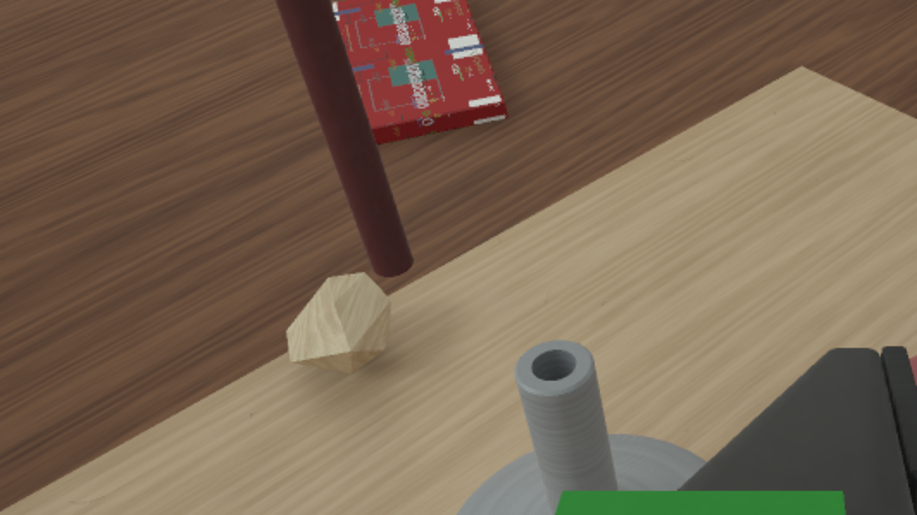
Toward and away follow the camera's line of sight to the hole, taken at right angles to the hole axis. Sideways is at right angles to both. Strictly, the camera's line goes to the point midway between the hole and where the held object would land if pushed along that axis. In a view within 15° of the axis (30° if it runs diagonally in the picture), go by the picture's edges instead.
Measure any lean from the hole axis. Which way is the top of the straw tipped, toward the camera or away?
toward
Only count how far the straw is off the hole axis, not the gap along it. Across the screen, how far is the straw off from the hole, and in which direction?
15.1 mm to the left
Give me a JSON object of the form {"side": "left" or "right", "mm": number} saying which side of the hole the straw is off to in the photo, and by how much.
{"side": "left", "mm": 15.1}
